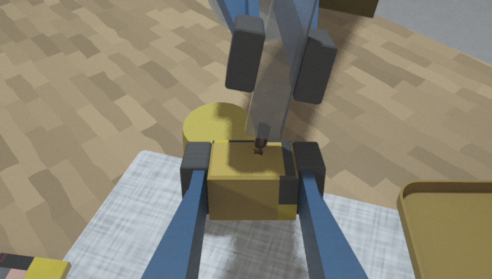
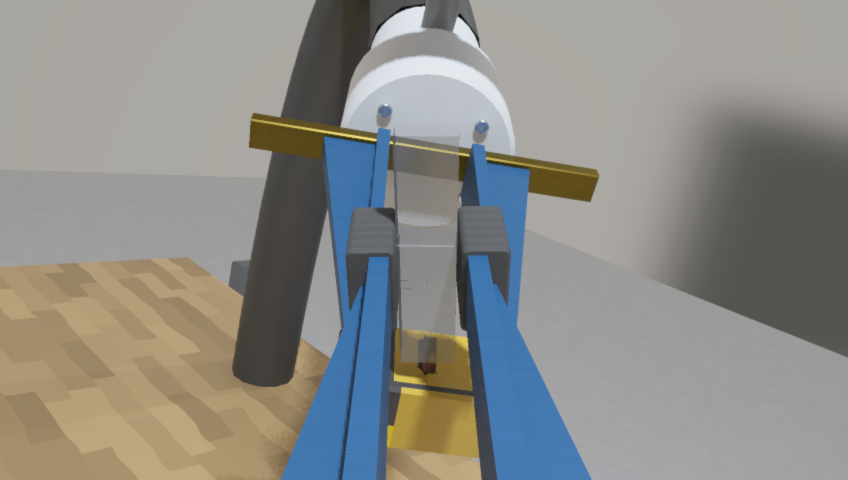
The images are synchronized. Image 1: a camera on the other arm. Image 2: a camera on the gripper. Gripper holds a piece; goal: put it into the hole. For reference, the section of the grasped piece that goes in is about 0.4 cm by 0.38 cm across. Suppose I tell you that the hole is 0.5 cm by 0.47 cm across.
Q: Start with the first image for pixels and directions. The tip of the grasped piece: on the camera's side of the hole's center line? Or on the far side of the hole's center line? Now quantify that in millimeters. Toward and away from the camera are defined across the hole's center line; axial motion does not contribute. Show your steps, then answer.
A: The first image: leading end at (259, 147), hole at (259, 151)
The second image: leading end at (428, 371), hole at (427, 368)
Let g be the gap along the axis, d the offset away from the first image's camera, and s the offset to the right in the first image
s ≈ 0.0 mm
In the first image it looks 1.4 mm out along the axis: 0.85 g + 0.53 d = 1.4
In the second image it looks -0.6 mm out along the axis: 0.79 g - 0.61 d - 0.08 s = -0.6
Solving: g = 0.6 mm, d = 1.7 mm
Final answer: far side, 1.7 mm

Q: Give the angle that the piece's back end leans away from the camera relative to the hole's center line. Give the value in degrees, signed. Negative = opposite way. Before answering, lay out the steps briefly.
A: If it were straight, the piece would be seen about 59° from end-on
It's seen about 60° from end-on
Its back end leans 60 - 59 = 1° away from the camera, so its leading end points towards the camera
Final answer: 1

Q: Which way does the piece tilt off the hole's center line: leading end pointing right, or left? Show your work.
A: Leading end at (259, 147)
30 mm back along its center line: (280, 57)
If it were straight, that would be at (260, 55)
The difference has a component of 19.9 px right
At about 3.56 px/mm, that's 19.9 / 3.56 = 5.6 mm
Its back end leans asin(5.6 / 30) = 11° that way, so its leading end points left
Final answer: left

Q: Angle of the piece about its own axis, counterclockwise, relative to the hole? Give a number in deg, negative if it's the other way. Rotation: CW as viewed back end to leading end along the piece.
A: -3

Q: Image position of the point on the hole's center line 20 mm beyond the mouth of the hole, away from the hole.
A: (260, 92)

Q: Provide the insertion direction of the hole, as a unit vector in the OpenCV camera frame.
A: [0.00, 0.86, 0.51]

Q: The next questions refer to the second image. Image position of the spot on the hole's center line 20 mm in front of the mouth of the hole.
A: (445, 290)

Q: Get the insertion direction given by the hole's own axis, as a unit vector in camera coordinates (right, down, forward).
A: [-0.18, 0.86, 0.48]

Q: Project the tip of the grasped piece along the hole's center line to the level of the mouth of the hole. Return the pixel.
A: (427, 373)

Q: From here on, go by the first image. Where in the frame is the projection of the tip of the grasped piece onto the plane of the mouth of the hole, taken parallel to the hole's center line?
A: (259, 148)
